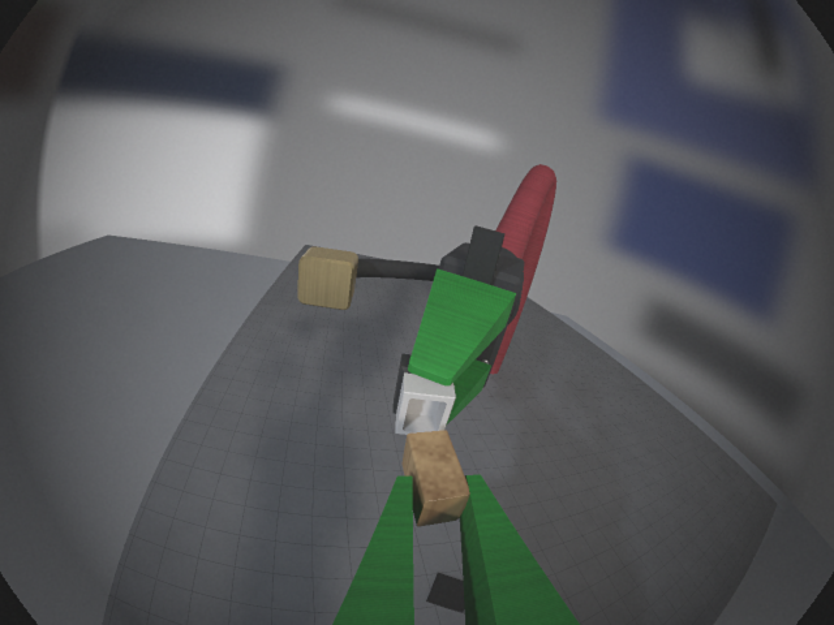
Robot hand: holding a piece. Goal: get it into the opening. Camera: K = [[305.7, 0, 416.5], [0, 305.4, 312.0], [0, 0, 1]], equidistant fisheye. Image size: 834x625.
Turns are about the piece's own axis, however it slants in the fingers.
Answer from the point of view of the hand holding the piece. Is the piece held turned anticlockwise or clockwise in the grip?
clockwise
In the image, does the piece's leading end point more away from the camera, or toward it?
away
